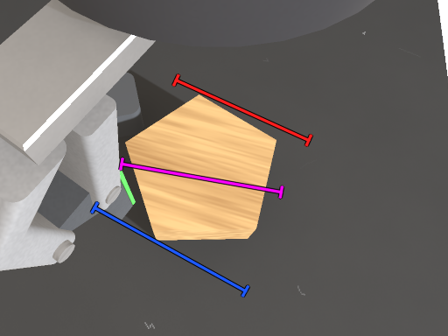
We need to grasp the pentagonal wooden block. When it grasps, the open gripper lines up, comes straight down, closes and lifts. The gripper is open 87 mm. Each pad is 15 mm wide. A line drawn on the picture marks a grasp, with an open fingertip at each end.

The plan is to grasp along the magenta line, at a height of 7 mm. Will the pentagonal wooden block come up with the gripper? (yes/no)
yes
